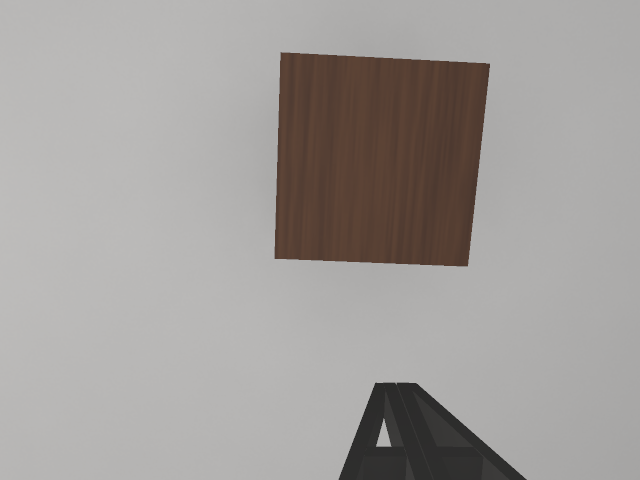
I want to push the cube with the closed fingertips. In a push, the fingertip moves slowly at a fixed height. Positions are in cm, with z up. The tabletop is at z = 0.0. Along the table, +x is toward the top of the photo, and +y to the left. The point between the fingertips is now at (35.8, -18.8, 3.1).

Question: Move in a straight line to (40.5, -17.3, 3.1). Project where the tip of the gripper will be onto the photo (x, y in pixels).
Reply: (323, 171)

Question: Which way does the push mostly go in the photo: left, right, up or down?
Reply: up

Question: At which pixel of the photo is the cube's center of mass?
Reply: (366, 161)

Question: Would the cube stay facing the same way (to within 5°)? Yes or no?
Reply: No

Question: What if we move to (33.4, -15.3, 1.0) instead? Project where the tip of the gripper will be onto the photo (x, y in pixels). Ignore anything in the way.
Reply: (244, 444)

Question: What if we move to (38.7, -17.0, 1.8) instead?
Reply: (305, 249)

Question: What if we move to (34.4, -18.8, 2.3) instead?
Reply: (387, 434)

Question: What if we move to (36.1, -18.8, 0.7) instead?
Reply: (379, 339)

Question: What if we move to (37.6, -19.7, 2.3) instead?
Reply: (432, 300)
